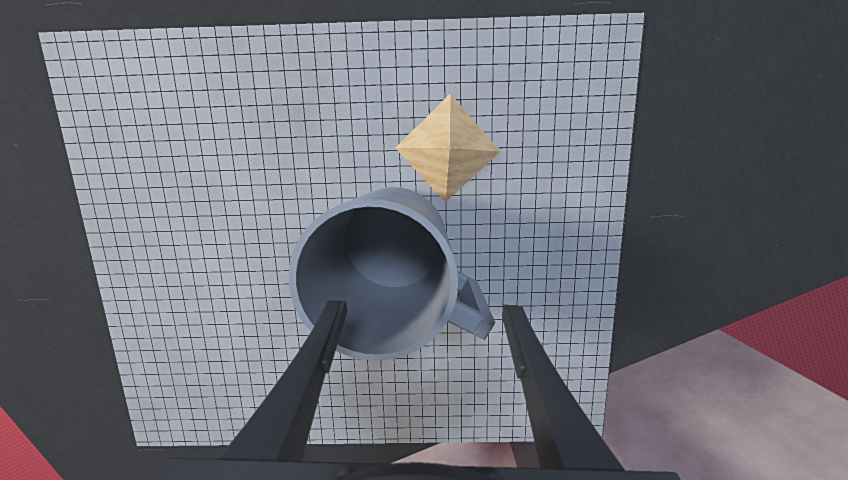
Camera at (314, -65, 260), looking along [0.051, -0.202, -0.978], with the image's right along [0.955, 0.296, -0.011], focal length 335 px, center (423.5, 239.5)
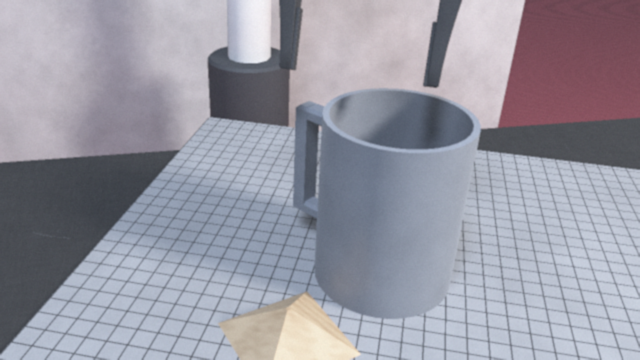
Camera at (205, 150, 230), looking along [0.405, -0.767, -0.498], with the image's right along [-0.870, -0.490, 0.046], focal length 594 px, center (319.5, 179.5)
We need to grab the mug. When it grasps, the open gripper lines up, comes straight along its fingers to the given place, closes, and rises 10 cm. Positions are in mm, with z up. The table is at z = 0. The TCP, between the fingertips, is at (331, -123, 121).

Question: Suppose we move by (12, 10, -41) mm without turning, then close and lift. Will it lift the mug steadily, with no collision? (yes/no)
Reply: yes
